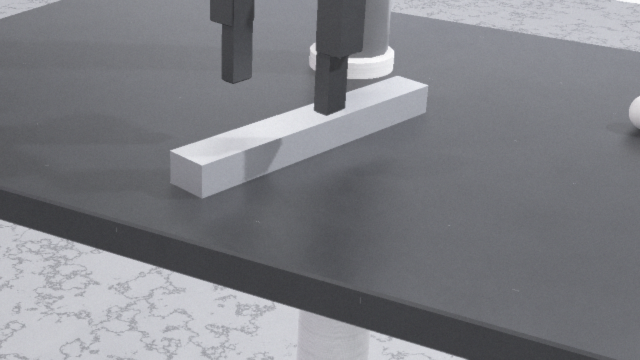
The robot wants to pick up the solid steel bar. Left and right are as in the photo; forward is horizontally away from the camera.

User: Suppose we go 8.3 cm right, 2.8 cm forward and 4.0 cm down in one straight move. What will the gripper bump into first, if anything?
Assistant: The solid steel bar
